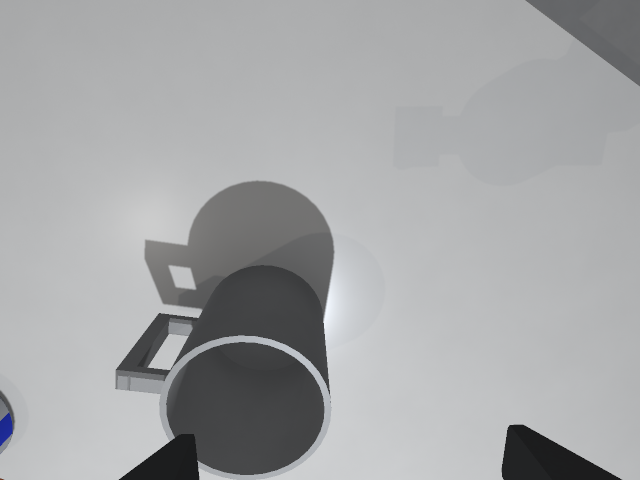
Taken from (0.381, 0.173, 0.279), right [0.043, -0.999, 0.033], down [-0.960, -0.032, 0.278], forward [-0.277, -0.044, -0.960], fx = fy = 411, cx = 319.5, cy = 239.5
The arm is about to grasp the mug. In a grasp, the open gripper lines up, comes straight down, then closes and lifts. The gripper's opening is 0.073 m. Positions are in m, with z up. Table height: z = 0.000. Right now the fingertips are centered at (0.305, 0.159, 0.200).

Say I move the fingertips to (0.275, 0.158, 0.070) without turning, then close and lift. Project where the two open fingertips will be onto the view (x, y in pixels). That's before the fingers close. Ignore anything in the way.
(259, 319) and (389, 316)

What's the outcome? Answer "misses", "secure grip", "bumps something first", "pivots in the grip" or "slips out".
bumps something first

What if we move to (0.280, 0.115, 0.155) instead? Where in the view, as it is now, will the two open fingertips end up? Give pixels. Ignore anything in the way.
(356, 418) and (555, 412)

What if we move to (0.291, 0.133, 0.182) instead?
(307, 450) and (554, 442)
